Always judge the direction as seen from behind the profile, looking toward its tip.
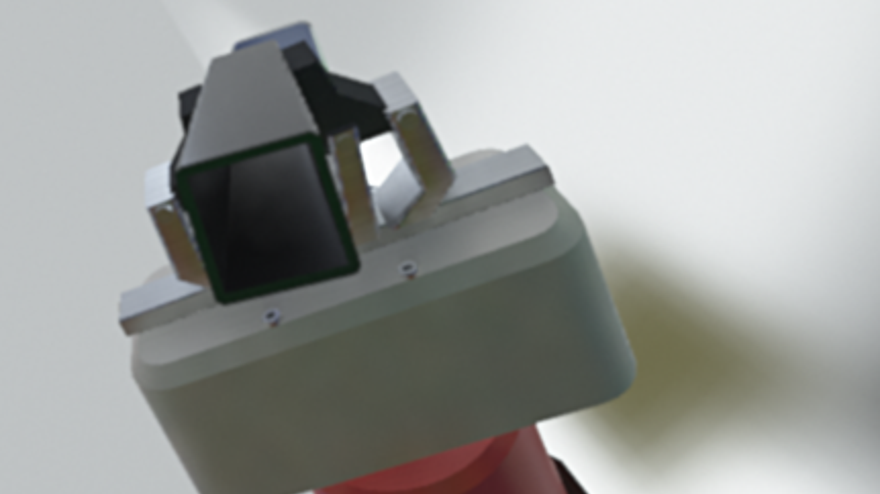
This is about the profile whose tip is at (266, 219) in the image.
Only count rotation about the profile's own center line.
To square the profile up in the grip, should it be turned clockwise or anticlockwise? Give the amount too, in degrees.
Clockwise, 6 degrees
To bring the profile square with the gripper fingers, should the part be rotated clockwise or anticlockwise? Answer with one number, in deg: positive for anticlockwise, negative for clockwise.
-6
